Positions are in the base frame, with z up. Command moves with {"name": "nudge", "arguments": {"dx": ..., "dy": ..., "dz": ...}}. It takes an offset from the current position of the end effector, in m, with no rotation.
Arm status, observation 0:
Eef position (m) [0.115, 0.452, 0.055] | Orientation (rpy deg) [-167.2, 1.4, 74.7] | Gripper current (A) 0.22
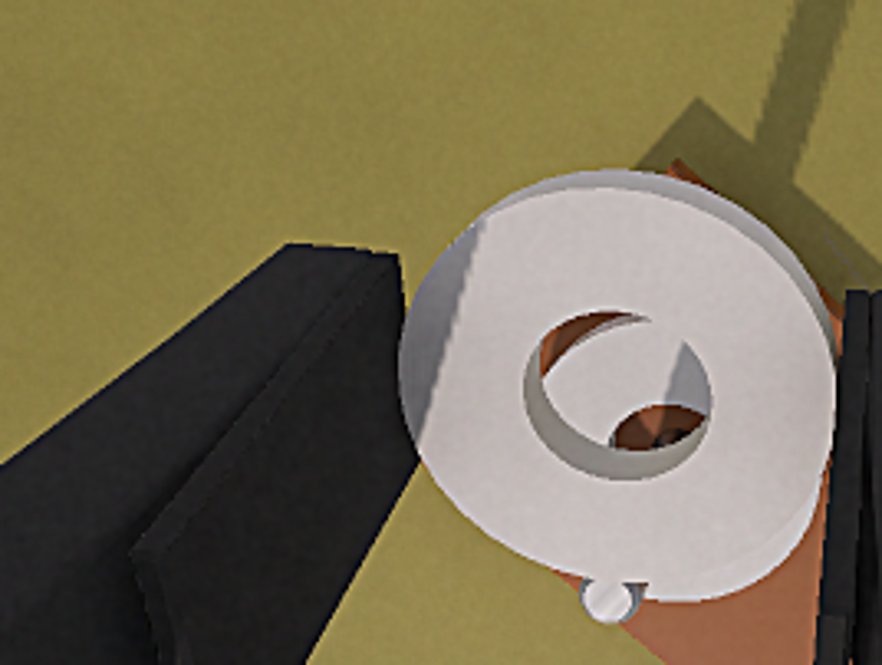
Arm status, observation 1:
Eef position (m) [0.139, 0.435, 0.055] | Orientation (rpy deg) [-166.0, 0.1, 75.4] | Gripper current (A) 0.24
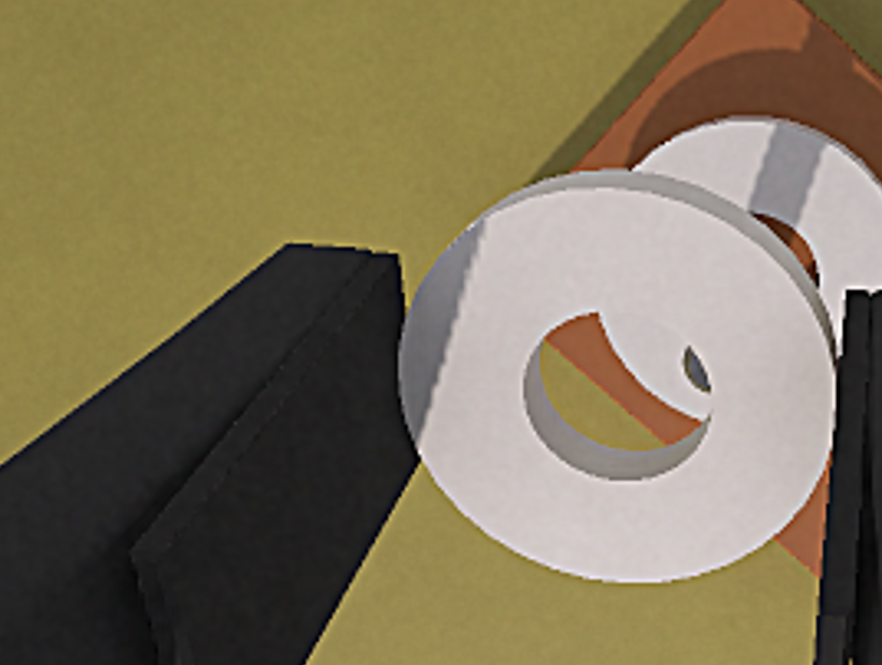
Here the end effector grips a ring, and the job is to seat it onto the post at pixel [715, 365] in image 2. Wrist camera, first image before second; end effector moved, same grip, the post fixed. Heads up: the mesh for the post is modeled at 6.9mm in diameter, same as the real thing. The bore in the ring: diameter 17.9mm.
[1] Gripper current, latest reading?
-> 0.24 A
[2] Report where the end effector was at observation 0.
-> [0.115, 0.452, 0.055]
